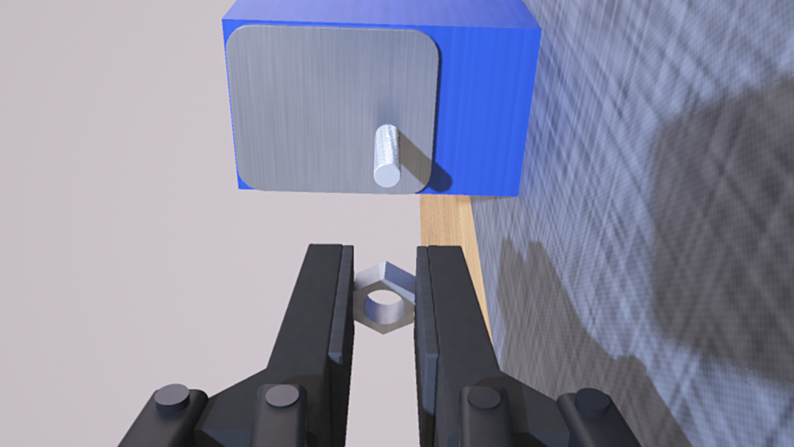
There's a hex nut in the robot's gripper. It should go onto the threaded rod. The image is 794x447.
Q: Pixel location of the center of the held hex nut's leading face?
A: [385, 288]

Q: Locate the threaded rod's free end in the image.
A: [387, 176]

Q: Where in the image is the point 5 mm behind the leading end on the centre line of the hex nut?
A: [384, 302]

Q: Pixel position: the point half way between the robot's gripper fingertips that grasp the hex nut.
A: [384, 291]

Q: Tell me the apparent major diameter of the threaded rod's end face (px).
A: 27

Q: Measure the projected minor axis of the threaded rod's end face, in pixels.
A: 24

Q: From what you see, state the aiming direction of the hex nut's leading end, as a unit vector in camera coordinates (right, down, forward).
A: [0.05, -0.51, 0.86]

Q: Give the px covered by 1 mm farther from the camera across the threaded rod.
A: 3.1

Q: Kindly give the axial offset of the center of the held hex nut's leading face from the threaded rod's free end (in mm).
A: 53

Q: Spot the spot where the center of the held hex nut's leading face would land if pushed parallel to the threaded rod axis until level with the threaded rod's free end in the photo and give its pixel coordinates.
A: [387, 175]

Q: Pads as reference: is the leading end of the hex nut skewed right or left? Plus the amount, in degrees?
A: 3.3 degrees right

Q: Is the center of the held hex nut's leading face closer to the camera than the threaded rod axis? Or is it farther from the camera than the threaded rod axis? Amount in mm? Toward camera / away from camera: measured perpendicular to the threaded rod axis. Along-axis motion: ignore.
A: 0 mm

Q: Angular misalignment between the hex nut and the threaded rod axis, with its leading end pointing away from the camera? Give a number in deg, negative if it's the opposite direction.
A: 0.2
